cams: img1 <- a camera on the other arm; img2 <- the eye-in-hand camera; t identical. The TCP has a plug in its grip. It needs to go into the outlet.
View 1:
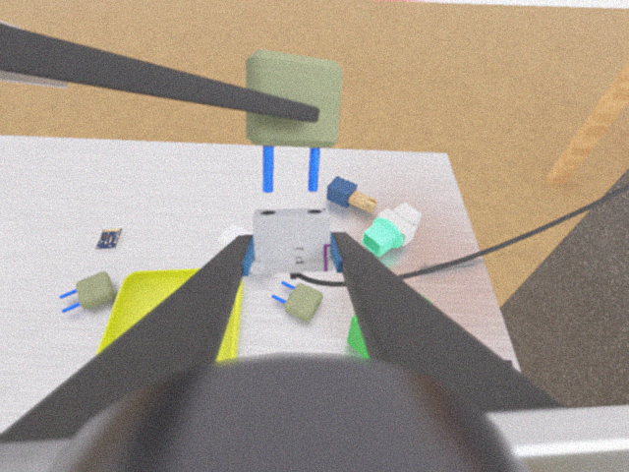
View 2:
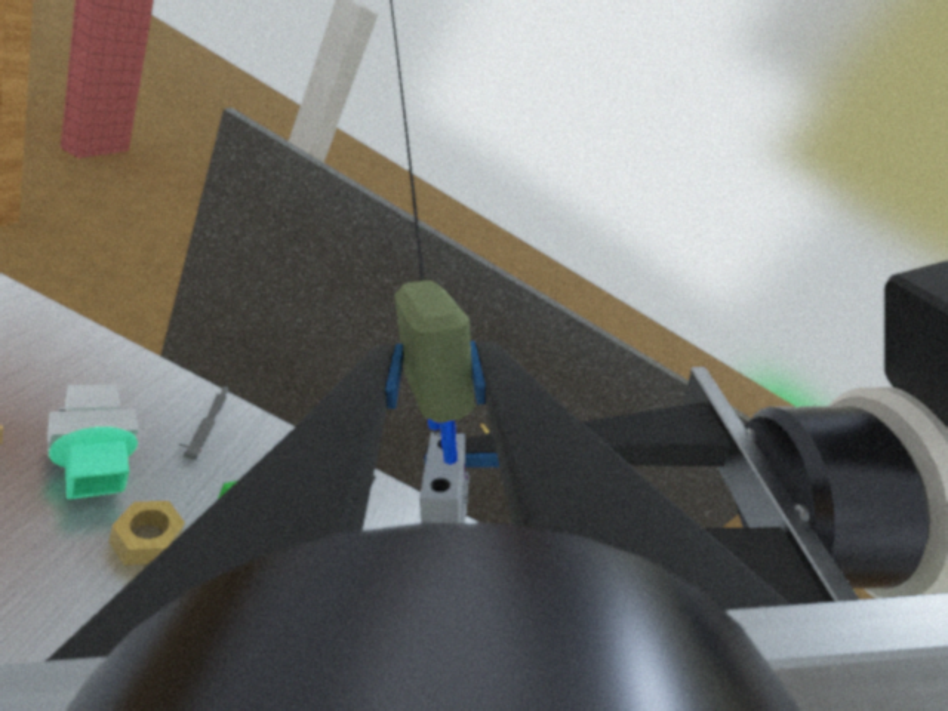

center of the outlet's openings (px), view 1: (291, 212)
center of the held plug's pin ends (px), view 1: (290, 192)
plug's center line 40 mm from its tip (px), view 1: (295, 82)
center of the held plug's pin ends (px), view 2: (442, 443)
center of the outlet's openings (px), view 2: (443, 463)
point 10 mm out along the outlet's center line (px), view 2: (442, 439)
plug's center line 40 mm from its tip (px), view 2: (430, 324)
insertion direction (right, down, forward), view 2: [-0.01, 0.86, 0.51]
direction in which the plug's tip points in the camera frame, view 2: [0.05, 0.89, 0.44]
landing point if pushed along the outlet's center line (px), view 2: (443, 463)
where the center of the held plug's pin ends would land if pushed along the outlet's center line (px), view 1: (291, 212)
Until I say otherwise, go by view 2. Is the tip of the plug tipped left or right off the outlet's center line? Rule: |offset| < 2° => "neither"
right
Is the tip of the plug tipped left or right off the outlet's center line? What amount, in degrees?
right, 3°
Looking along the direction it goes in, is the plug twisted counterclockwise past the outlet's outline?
Yes.
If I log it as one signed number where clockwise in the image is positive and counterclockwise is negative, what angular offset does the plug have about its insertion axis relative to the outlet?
-20°
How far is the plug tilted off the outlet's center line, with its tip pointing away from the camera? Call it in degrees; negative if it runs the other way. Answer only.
-4
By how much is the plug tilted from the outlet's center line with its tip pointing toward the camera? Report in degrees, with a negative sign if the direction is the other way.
4
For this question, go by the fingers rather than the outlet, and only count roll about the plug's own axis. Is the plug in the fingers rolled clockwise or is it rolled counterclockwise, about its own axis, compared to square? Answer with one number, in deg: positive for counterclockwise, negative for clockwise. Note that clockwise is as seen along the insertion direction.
14
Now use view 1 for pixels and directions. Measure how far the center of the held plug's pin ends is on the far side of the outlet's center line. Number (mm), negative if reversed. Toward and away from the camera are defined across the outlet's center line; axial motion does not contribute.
0.0
